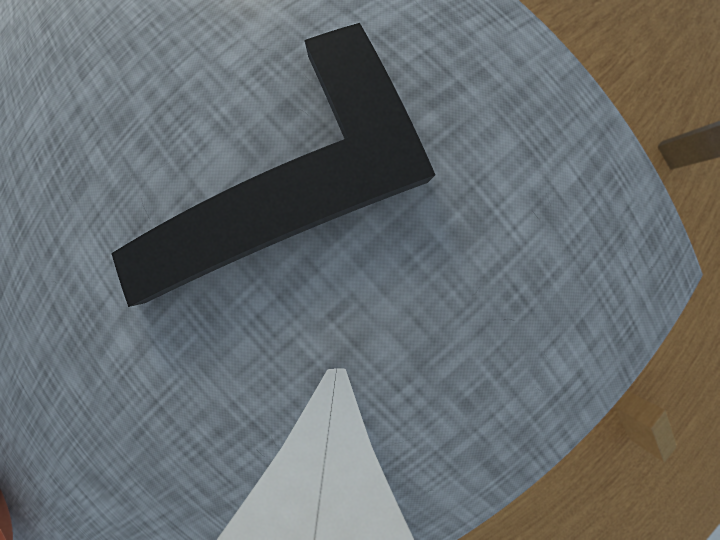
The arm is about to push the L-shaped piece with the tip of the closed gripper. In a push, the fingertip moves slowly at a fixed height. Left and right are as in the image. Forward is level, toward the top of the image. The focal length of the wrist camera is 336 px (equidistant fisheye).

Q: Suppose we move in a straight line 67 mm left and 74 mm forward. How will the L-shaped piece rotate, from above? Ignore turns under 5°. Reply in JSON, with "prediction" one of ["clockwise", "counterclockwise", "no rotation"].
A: {"prediction": "clockwise"}
